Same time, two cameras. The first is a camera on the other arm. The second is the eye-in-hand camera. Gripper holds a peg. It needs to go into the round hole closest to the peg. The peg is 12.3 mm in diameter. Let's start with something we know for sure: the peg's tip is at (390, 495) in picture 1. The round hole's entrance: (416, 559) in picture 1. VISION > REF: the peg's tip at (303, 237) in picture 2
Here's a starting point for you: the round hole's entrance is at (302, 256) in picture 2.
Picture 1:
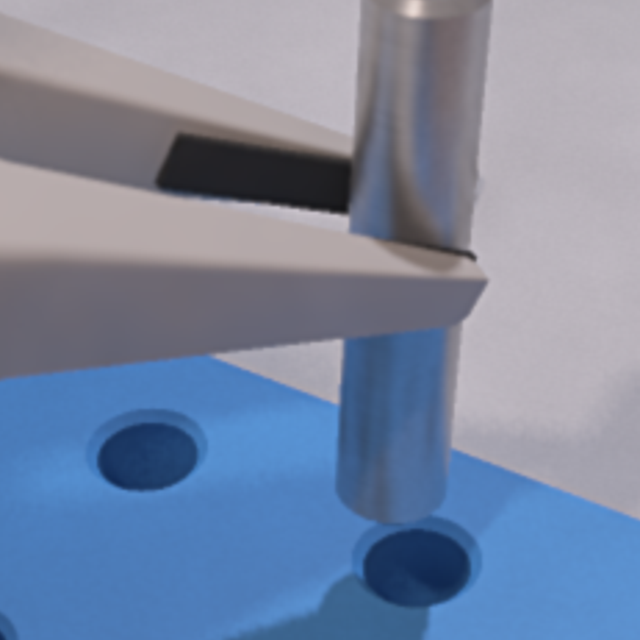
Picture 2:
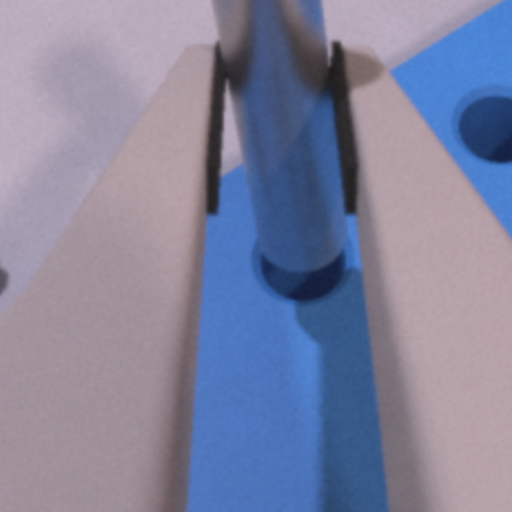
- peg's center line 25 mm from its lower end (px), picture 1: (404, 307)
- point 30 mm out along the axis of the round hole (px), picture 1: (415, 359)
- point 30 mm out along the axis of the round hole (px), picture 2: (290, 144)
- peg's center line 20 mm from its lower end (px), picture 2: (289, 146)
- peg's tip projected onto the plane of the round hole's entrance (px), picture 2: (307, 279)
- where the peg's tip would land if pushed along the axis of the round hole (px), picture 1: (391, 573)

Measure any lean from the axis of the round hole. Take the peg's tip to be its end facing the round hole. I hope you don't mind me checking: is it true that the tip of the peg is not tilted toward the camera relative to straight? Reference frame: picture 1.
No

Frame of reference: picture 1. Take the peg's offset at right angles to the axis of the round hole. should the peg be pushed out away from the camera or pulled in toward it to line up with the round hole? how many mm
pushed out away from the camera, 2.1 mm

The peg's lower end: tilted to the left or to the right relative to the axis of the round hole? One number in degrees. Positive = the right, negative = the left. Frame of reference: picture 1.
-4.0

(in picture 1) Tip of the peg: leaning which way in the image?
Left

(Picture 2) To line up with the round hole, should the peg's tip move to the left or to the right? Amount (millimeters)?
left, 0.4 mm
